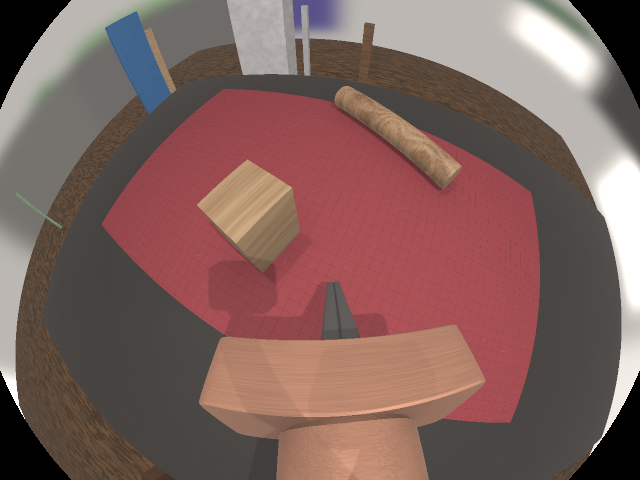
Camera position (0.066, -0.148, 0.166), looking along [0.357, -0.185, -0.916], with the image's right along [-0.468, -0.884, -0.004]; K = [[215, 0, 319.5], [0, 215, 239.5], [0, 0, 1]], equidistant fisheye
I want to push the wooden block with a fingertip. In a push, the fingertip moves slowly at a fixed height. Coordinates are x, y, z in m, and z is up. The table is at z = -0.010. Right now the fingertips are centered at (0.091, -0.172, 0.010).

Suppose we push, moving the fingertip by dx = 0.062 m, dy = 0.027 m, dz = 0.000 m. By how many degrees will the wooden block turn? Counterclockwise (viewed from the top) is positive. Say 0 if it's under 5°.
0

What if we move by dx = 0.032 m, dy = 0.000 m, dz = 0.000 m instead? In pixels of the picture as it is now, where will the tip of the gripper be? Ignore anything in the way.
(312, 249)

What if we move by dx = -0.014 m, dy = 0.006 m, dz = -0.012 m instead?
(334, 307)
